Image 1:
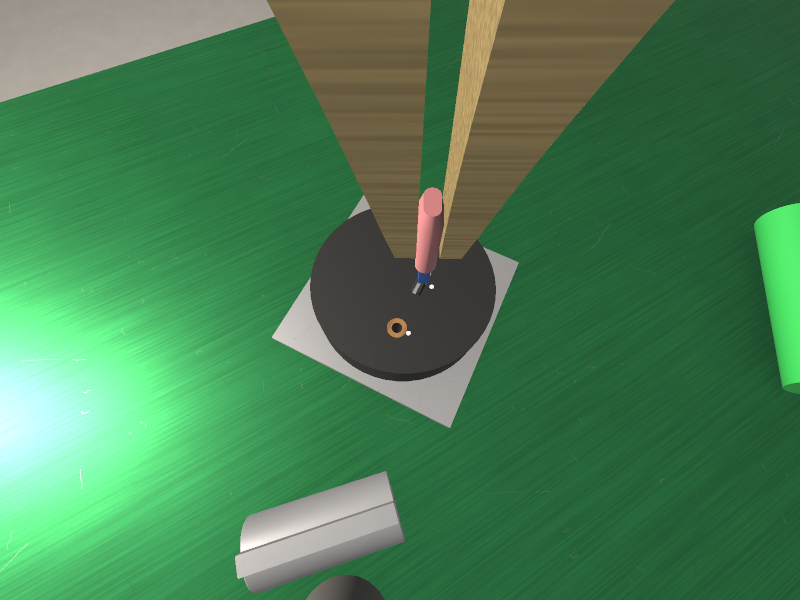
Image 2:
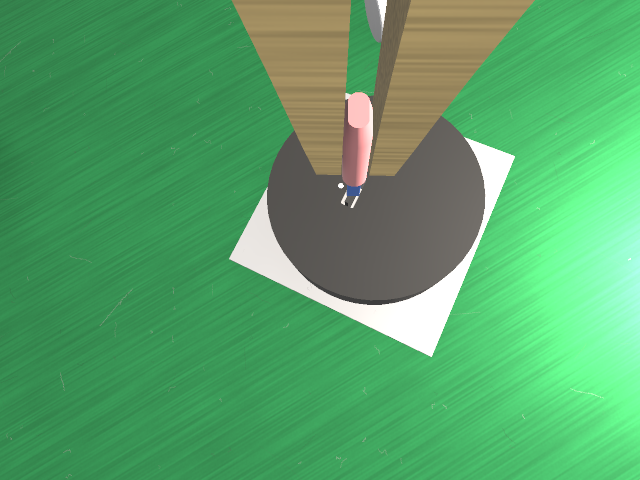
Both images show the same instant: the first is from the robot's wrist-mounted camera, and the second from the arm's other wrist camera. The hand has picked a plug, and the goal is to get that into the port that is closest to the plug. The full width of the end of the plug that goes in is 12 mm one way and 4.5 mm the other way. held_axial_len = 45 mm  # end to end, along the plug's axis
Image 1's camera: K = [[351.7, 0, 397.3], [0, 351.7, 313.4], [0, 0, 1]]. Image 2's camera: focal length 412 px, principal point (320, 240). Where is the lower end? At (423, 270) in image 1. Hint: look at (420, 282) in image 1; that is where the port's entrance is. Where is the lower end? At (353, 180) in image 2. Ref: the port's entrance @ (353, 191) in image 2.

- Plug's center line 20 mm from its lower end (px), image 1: (426, 245)
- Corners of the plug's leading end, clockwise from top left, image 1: (418, 257), (428, 257), (428, 283), (417, 283)
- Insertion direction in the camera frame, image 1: [-0.04, 0.34, 0.94]
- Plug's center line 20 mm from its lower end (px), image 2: (355, 155)
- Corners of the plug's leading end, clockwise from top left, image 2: (347, 164), (359, 165), (359, 196), (346, 196)
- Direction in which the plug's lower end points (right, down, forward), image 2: [0.05, 0.25, 0.97]
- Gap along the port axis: 11.3 mm
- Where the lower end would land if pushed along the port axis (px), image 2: (353, 191)
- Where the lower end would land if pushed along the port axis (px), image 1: (420, 282)

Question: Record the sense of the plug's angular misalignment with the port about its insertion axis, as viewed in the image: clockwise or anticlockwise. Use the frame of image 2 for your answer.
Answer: anticlockwise

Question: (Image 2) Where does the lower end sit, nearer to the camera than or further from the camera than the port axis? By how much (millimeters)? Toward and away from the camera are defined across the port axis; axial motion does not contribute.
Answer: 0.0 mm

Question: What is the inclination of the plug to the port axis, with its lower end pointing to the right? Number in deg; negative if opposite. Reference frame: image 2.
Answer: -2
